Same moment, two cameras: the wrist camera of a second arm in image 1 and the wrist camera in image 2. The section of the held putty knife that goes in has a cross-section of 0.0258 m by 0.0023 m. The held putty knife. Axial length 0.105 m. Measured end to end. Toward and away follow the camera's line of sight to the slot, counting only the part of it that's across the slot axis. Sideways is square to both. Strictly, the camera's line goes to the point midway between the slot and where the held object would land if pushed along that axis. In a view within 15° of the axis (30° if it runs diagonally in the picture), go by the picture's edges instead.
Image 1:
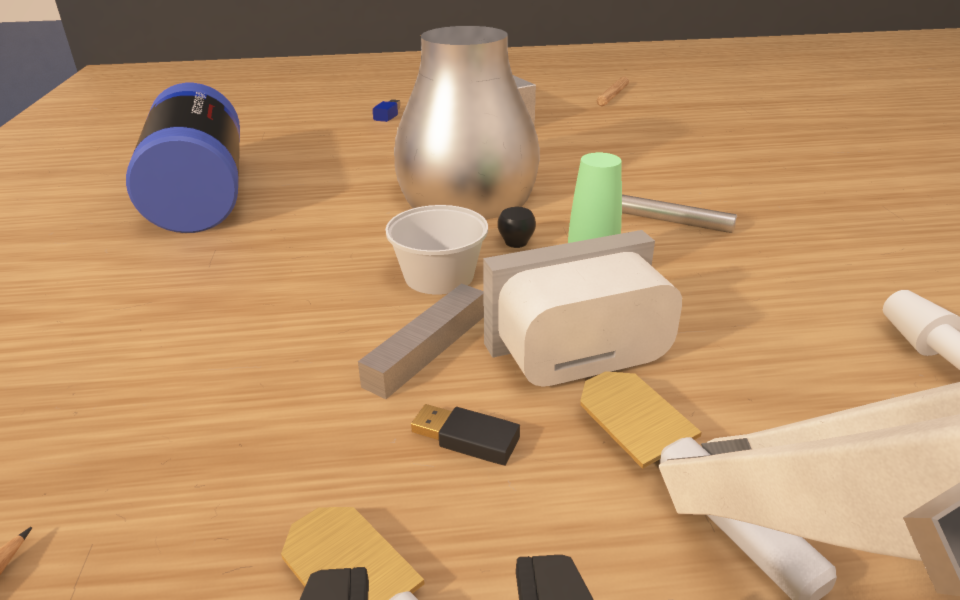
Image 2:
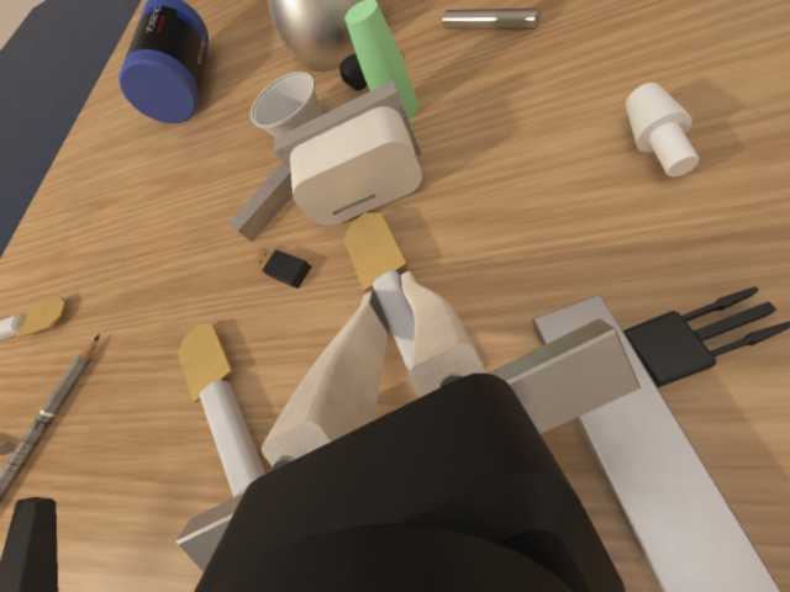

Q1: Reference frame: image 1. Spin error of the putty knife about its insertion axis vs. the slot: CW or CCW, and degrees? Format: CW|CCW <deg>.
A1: CCW 6.4

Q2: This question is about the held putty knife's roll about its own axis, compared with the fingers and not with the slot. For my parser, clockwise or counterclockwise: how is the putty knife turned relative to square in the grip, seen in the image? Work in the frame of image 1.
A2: counterclockwise

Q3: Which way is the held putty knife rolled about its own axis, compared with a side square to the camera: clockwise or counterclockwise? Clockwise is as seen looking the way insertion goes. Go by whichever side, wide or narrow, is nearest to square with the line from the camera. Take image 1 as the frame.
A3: clockwise

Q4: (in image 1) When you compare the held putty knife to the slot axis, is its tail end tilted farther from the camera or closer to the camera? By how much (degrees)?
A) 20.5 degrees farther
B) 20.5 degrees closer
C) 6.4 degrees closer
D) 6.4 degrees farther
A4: D

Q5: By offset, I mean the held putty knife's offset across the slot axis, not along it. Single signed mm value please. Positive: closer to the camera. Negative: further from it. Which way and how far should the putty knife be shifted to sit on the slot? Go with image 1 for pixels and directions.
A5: 2.2
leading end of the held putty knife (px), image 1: [595, 377]
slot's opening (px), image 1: [585, 360]
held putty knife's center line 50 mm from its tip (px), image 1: [684, 461]
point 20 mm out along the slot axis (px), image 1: [609, 391]
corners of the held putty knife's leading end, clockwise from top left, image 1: [585, 381], [605, 371], [605, 373], [585, 383]
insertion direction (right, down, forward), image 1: [-0.32, -0.50, 0.80]
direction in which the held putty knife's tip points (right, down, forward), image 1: [-0.47, -0.49, 0.73]
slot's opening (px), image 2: [354, 205]
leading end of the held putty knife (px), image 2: [358, 217]
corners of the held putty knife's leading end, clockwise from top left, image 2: [351, 222], [365, 212], [366, 213], [352, 223]
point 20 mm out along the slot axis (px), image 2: [359, 232]
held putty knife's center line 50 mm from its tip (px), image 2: [389, 287]
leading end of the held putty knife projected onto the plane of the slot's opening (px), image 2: [356, 207]
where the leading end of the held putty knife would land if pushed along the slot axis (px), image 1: [586, 365]

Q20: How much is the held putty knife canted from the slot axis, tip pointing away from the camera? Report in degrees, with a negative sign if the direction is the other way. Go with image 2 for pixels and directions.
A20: +1.7

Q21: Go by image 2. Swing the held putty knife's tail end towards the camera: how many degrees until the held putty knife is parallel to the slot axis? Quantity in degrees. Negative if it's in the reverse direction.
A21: -1.7
